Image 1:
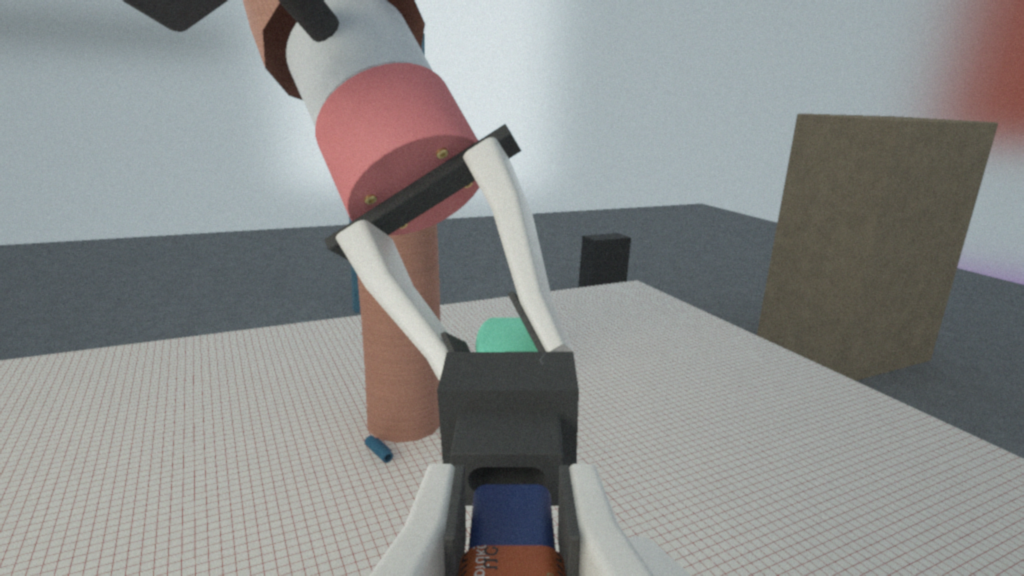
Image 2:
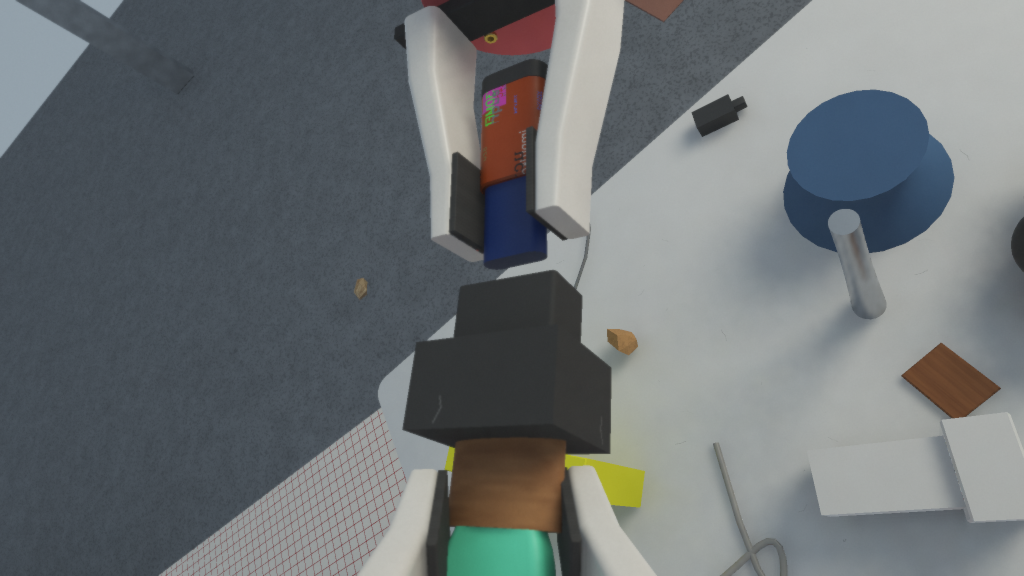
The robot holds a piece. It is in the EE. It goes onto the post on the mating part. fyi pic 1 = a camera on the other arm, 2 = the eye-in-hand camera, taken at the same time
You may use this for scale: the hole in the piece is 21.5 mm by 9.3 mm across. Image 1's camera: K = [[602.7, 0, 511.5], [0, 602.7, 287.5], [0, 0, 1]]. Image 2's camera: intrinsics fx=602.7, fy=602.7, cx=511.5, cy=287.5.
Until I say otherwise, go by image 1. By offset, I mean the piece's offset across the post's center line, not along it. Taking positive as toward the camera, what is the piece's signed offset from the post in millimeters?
-1.2 mm
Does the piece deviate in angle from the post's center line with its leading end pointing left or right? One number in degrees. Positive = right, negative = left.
-1
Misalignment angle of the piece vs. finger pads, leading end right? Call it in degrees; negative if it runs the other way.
-6
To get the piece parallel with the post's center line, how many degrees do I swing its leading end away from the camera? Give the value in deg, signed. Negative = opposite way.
-7
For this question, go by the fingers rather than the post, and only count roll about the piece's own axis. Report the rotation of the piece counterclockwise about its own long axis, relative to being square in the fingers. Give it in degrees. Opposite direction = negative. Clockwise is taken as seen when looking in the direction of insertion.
30
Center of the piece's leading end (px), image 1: [507, 480]
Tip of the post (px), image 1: [511, 497]
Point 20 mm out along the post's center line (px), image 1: [511, 454]
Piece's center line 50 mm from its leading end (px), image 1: [511, 382]
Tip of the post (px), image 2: [515, 260]
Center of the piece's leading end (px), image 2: [521, 291]
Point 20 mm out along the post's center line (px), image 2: [514, 328]
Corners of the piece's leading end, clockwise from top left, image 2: [458, 285], [555, 268], [584, 296], [492, 310]
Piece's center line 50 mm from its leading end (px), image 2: [505, 475]
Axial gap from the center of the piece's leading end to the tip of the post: 9.0 mm
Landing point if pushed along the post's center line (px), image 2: [521, 261]
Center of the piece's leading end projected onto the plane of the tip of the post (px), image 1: [506, 501]
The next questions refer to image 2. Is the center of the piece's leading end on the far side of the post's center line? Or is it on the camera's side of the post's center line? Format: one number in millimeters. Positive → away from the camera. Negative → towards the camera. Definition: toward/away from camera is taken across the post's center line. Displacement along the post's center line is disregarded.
0.3
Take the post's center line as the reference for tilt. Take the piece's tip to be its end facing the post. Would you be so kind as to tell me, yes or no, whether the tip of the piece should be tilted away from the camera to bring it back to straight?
No
